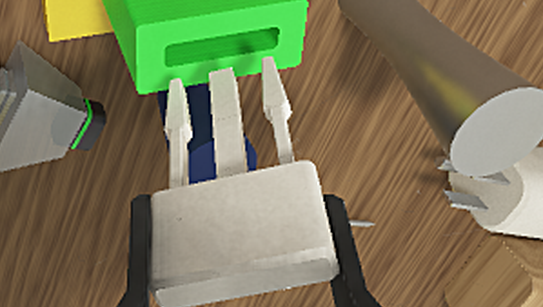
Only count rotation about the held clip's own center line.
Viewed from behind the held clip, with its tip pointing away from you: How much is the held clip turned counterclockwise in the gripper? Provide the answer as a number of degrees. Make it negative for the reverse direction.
17

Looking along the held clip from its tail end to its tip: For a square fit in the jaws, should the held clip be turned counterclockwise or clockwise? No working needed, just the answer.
Clockwise

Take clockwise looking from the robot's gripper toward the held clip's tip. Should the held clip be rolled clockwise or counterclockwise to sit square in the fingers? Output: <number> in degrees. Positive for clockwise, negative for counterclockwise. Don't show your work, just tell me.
17

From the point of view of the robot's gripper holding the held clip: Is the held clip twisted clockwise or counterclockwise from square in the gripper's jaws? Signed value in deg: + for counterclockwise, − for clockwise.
17
